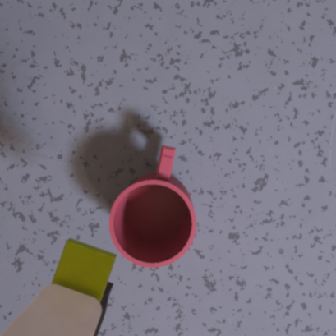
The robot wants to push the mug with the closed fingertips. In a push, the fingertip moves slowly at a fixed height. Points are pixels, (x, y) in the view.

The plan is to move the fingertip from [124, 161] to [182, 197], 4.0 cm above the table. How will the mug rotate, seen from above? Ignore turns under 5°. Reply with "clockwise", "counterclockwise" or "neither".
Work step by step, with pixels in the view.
In the view, it goes mostly right.
The center of mass is at [157, 207].
The push's line passes above the center of mass.
Pushing right, above the center of mass, turns it clockwise.
Answer: clockwise
